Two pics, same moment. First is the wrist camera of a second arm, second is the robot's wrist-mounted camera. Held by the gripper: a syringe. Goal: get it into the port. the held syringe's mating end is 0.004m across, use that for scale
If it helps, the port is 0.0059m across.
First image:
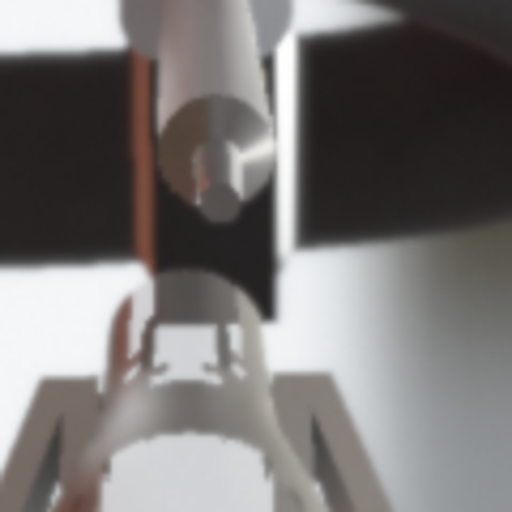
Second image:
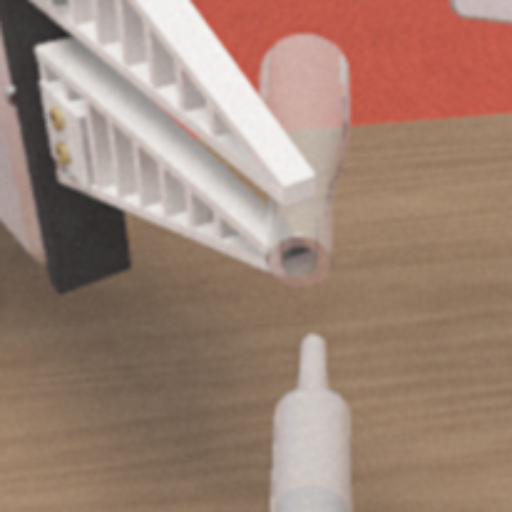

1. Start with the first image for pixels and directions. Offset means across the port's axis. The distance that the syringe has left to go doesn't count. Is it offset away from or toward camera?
Toward
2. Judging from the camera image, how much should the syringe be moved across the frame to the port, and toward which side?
2.9 mm toward the left
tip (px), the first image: (220, 203)
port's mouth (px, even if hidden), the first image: (185, 342)
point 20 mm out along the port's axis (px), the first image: (184, 247)
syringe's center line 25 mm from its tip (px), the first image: (213, 121)
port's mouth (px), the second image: (299, 262)
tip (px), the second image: (313, 344)
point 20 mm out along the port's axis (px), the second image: (296, 344)
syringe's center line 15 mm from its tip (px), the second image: (312, 416)
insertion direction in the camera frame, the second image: [0.01, -0.75, 0.66]
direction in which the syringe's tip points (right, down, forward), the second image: [0.01, -0.75, 0.66]
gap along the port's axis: 23.3 mm
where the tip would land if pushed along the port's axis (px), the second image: (315, 247)
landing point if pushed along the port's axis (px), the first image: (228, 307)
